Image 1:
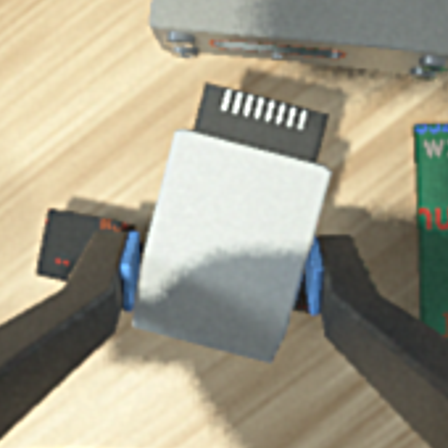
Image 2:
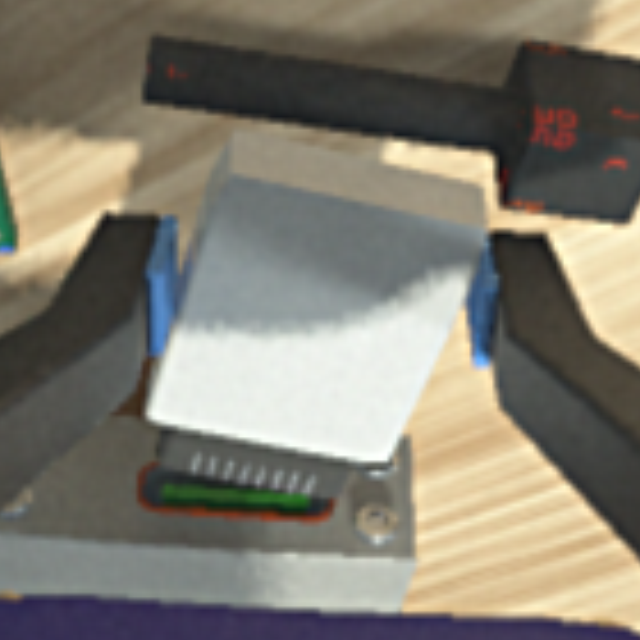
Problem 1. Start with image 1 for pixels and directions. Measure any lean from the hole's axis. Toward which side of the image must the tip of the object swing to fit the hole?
Left
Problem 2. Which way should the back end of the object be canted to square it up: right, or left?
It should be canted right.
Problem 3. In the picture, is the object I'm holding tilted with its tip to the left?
No
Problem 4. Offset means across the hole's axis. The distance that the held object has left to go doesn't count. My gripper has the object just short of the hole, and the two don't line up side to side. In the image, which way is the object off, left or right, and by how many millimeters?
Left, 1.1 mm
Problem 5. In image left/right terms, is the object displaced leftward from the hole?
Yes
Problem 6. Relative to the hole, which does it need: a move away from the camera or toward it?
away
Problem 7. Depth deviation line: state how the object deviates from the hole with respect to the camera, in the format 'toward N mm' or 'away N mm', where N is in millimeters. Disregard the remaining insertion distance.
toward 2.2 mm
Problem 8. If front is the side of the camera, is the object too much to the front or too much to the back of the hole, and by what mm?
Too much to the front, 2.2 mm.
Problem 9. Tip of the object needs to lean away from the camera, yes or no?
Yes
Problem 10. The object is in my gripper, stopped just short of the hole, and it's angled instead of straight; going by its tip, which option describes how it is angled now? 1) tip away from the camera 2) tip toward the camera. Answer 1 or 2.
2
